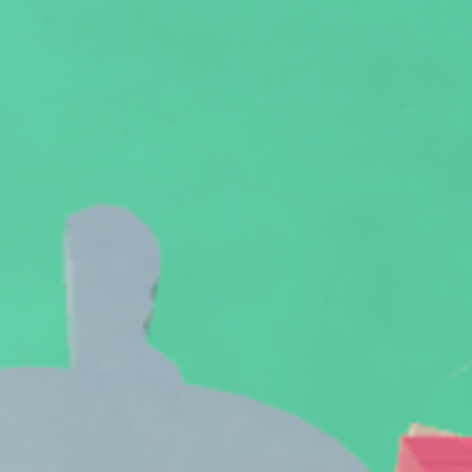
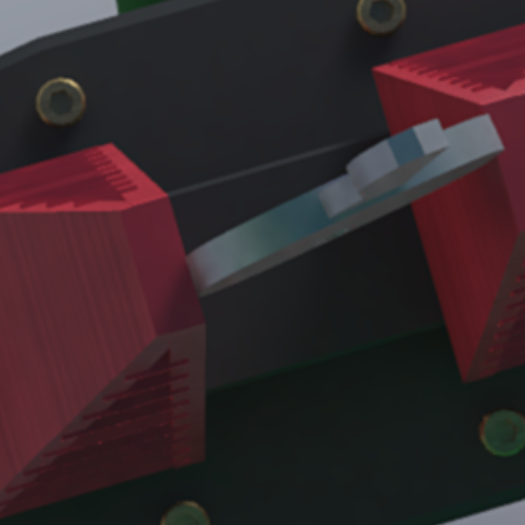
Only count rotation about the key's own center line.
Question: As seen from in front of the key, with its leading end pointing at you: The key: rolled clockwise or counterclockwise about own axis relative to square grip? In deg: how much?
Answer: 9° counterclockwise

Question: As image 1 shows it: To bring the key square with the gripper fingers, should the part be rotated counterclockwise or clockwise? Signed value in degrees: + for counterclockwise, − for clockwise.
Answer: +9

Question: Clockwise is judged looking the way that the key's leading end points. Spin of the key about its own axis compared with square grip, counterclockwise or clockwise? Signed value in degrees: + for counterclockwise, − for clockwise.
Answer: -9
